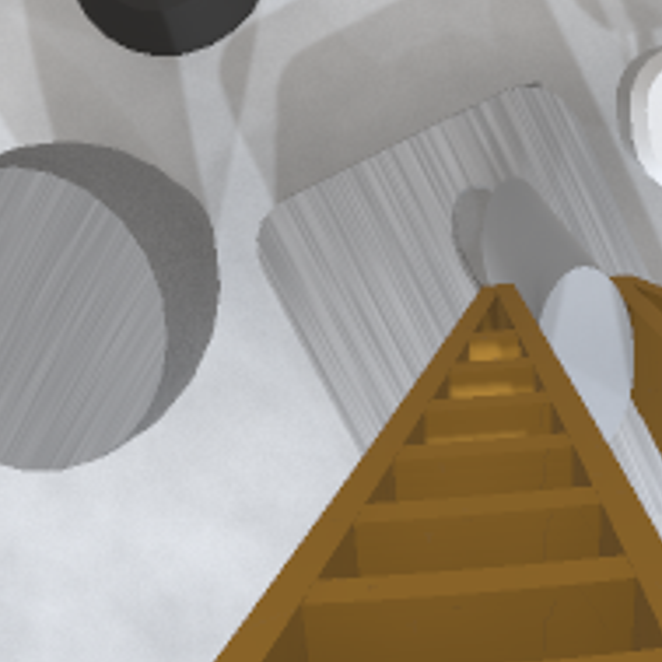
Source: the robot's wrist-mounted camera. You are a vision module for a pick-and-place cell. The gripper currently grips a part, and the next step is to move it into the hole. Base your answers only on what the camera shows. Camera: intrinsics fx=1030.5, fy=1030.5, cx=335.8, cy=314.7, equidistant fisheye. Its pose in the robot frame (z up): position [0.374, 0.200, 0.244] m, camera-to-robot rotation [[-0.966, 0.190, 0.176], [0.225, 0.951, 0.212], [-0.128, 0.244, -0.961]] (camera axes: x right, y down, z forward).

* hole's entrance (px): [500, 252]
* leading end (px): [516, 244]
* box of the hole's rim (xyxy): [455, 188, 544, 314]
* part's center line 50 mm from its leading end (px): [559, 318]
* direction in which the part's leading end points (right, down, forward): [0.03, -0.30, 0.95]
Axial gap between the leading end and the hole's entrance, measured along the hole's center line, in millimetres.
Can't tell exactly when looking along the axis: roughly 4 to 28 mm. A look from the side would settle it.
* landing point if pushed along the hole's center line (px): [514, 235]
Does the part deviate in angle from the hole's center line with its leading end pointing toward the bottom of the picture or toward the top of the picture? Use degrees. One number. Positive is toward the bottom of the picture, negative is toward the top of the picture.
-3
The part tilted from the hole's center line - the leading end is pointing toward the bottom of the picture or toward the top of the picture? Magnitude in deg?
up, 3 degrees
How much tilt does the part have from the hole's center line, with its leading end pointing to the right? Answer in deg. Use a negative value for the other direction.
-6
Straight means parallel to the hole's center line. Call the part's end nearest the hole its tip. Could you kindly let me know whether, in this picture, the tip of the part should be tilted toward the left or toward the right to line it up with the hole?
The tip should be tilted toward the right.
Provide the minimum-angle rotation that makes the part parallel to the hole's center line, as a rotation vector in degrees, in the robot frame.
[4, 5, 0]
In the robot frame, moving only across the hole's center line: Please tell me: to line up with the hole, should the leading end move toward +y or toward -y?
+y
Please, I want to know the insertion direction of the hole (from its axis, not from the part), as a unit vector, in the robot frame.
[0.00, 0.00, -1.00]
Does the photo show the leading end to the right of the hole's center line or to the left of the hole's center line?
right
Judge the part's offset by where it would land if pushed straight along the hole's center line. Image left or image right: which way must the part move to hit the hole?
Image left
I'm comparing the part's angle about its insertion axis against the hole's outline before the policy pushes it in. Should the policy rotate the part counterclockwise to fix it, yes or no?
Yes.
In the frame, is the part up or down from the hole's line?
It's up from the line in the frame.
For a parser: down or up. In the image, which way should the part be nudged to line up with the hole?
down
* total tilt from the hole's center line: 6 degrees
